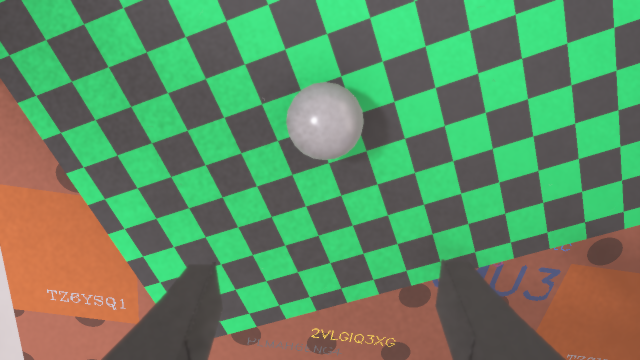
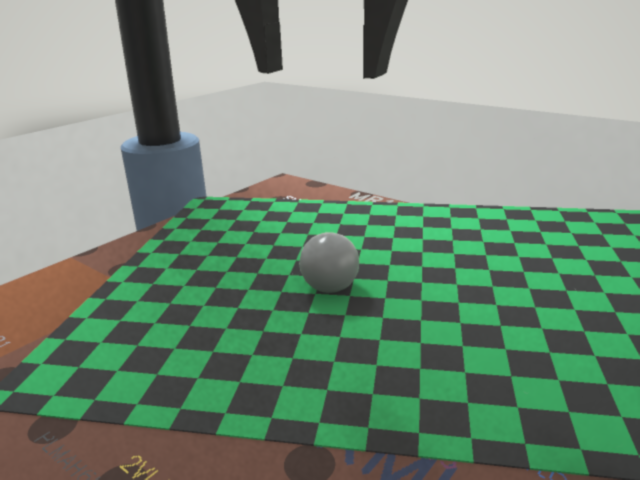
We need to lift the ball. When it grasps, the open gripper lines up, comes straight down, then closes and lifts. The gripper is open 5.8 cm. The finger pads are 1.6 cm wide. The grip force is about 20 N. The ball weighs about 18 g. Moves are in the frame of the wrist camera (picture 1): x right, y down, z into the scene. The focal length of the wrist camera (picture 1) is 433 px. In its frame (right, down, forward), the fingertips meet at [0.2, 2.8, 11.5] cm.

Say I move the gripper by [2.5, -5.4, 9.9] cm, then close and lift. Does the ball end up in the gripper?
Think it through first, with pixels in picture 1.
Open fingertips: [317, 127] and [435, 125]
Their height above the table: 2.5 cm
Way in: a finger hits the ball at [316, 134].
Answer: No

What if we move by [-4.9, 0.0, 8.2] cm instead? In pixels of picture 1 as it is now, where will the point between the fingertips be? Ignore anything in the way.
[217, 240]

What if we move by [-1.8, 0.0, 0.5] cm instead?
[264, 280]

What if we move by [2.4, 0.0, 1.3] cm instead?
[409, 274]

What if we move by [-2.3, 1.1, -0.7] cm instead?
[235, 336]

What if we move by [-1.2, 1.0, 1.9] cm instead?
[287, 303]

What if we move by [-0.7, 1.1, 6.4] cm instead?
[307, 274]

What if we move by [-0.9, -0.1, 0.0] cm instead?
[294, 280]

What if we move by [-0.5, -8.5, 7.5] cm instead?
[313, 49]
